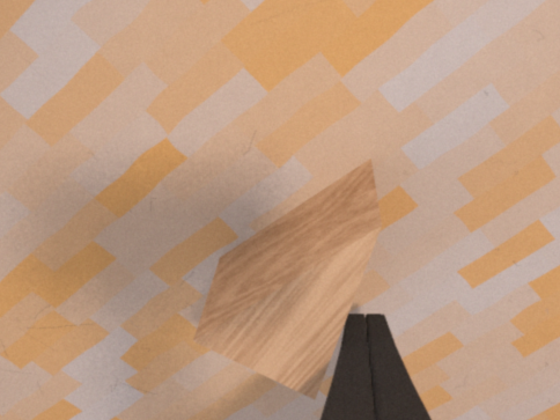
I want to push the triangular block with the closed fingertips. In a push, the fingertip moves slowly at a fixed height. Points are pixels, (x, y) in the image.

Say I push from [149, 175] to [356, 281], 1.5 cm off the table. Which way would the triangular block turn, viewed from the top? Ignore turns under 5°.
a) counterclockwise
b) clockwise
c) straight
b

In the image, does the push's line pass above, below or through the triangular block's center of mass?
Above it

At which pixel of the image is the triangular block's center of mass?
[298, 281]
